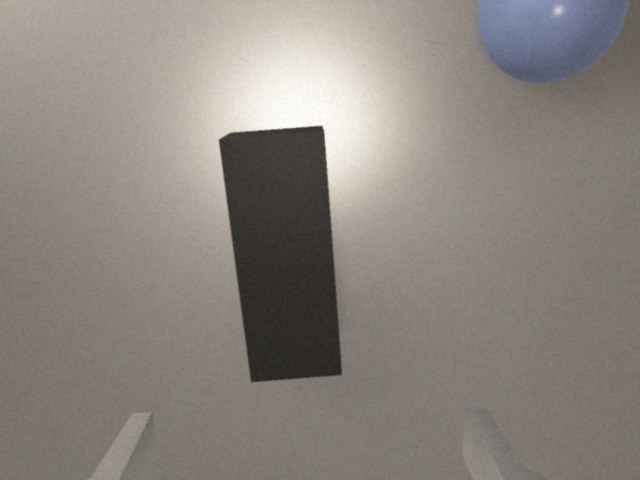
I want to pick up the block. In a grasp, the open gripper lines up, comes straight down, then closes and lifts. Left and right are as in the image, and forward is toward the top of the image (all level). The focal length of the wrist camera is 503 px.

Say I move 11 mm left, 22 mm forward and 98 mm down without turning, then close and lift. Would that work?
No.

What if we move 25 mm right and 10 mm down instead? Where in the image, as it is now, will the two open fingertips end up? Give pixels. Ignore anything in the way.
[236, 416] and [527, 411]

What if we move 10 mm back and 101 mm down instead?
[213, 322] and [405, 319]

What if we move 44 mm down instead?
[186, 364] and [432, 360]

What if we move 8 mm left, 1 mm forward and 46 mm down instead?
[168, 360] and [412, 356]

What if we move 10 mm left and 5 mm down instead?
[127, 426] and [428, 421]

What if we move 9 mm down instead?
[162, 419] and [456, 414]
